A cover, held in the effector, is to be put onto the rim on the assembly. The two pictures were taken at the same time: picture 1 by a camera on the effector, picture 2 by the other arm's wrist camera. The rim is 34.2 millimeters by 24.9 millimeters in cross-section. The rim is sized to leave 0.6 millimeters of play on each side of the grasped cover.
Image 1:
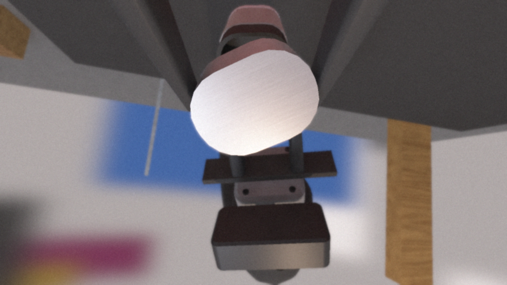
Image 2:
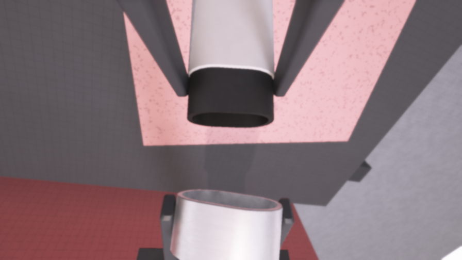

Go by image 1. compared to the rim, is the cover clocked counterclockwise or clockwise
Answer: counterclockwise

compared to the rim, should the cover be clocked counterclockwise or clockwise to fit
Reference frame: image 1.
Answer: clockwise

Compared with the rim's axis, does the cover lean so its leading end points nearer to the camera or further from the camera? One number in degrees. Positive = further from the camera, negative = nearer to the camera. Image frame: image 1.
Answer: 5

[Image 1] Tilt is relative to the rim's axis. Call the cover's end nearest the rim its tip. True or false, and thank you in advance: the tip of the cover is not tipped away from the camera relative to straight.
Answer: False

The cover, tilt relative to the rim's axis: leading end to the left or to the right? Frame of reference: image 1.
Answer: left

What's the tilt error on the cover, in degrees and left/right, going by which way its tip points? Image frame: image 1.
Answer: 4° left

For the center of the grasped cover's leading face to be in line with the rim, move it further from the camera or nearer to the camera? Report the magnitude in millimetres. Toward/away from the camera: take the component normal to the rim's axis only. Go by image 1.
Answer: 0.5 mm further

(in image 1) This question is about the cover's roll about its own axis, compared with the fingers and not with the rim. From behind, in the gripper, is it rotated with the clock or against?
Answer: against
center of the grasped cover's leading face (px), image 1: (251, 87)
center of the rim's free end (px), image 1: (253, 61)
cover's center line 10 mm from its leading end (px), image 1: (253, 97)
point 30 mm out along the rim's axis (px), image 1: (252, 89)
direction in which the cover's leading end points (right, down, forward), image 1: [-0.06, -0.53, 0.85]
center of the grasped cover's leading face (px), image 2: (229, 198)
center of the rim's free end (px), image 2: (230, 120)
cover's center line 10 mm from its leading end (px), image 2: (226, 226)
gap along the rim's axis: 29.8 mm
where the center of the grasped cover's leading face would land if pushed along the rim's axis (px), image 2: (230, 121)
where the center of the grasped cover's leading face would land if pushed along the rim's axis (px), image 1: (252, 60)
